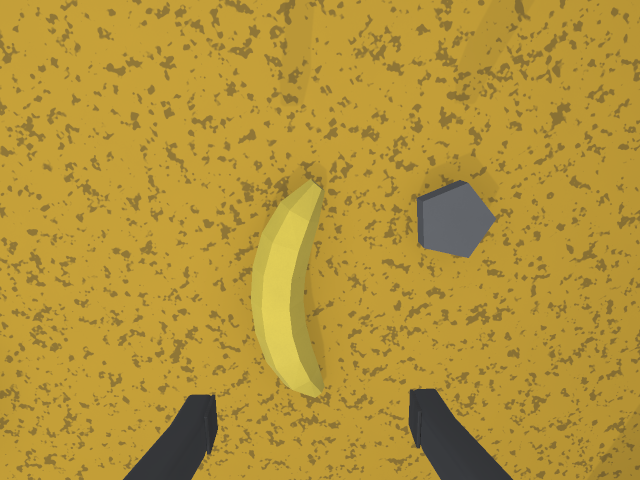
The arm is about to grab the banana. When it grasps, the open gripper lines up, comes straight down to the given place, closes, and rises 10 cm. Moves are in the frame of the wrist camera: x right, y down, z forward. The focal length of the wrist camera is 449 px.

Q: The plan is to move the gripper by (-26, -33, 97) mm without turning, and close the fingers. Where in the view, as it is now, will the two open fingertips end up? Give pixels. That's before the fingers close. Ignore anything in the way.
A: (210, 296) and (333, 293)

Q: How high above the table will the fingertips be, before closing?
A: 8 mm

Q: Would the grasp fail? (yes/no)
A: no
